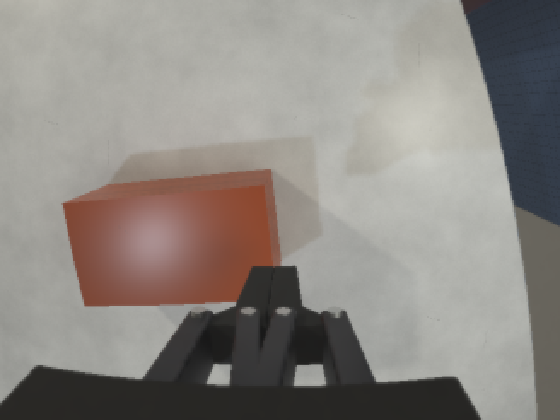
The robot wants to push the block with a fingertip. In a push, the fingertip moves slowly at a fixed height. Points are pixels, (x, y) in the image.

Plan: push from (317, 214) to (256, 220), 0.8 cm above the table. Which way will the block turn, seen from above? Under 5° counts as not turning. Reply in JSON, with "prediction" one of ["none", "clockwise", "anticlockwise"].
{"prediction": "none"}
